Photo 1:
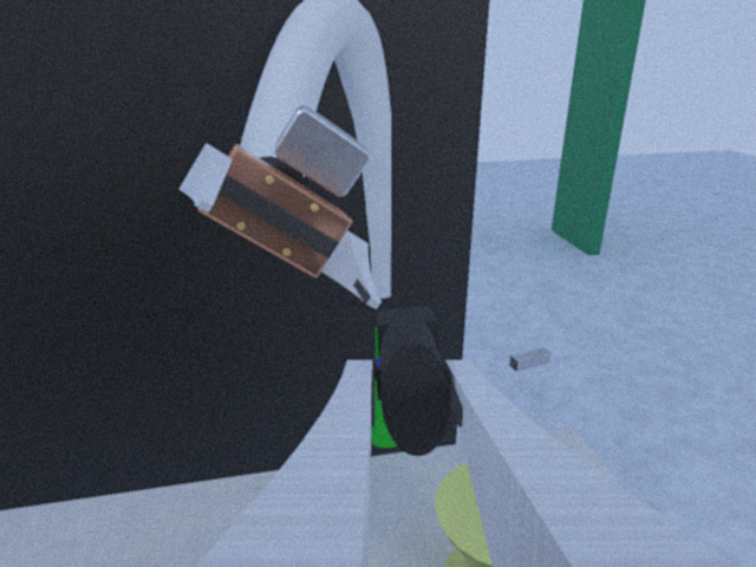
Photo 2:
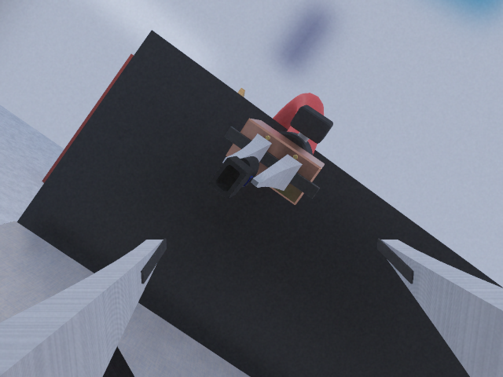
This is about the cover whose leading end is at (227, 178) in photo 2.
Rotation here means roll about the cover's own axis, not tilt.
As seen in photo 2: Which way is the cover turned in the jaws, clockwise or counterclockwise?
Clockwise
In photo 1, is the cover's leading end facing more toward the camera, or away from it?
Away
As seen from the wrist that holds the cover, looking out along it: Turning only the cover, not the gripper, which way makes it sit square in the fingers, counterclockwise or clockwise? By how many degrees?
Clockwise, 4 deg
